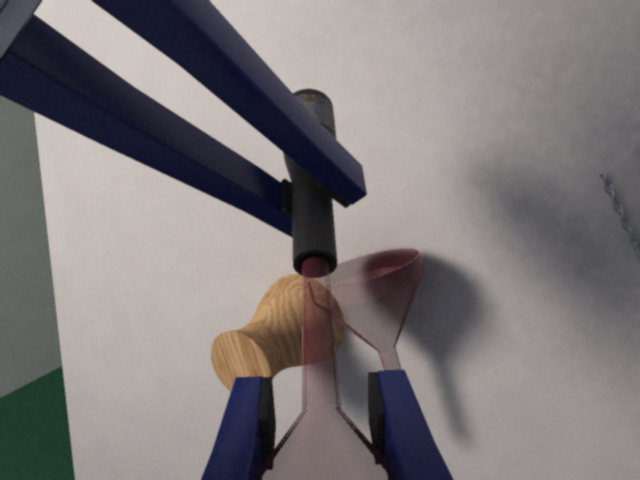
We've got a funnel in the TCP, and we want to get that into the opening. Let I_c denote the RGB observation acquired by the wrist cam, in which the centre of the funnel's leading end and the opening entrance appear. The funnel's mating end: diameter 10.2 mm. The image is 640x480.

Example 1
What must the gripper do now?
It's lined up and straight, so push it straight in.
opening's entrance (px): (315, 264)
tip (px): (315, 265)
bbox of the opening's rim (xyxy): [297, 252, 333, 275]
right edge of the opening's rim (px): (333, 263)
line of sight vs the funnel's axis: 51°
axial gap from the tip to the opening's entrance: 0.5 mm
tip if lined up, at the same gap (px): (315, 265)
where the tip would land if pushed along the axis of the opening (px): (315, 264)
